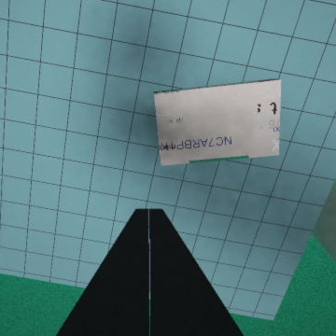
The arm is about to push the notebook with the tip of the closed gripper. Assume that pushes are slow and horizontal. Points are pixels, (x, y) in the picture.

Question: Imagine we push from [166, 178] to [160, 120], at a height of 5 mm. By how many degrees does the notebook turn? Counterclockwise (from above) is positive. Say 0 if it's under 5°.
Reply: -30
